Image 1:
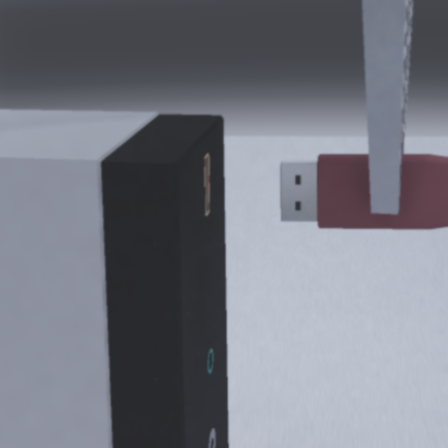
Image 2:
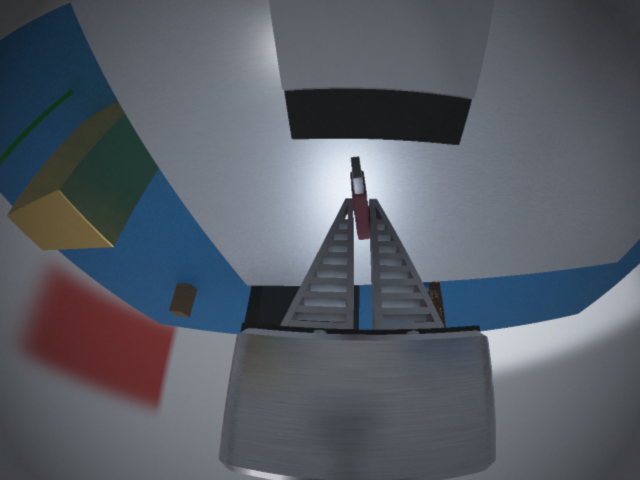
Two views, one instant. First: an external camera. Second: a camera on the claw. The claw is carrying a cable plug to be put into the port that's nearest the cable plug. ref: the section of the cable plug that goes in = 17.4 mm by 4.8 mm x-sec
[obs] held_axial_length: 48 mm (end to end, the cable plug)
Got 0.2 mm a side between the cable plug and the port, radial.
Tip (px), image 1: x=280, y=191
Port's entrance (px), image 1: x=207, y=184
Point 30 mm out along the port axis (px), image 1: x=305, y=188
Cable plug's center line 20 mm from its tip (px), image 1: x=351, y=191
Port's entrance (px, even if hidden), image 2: x=385, y=122
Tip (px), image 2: x=356, y=166
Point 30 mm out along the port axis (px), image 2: x=379, y=173
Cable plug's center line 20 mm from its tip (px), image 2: x=359, y=195
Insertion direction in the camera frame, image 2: [-0.06, -0.59, -0.81]
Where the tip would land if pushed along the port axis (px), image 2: x=357, y=123
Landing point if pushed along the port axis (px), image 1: x=198, y=188
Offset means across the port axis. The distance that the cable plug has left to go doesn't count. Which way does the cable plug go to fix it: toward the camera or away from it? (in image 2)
Away from the camera, 3 mm.
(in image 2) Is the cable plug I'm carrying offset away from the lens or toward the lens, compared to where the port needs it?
It's offset toward the lens.
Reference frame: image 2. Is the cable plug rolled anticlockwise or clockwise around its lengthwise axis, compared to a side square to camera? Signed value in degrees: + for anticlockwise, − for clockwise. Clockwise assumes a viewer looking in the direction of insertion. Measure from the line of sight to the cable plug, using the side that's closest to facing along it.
0
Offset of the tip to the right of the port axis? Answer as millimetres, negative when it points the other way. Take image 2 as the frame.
-12
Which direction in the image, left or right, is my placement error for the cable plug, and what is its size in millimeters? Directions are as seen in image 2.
Left, 12 mm
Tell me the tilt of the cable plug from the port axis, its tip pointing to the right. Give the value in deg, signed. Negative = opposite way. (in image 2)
-7
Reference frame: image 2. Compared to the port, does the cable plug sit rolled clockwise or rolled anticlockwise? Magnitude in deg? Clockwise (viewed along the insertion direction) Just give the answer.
3 deg clockwise
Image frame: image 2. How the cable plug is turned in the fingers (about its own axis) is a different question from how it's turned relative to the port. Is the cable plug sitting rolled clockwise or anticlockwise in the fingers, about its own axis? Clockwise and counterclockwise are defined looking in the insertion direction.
Clockwise
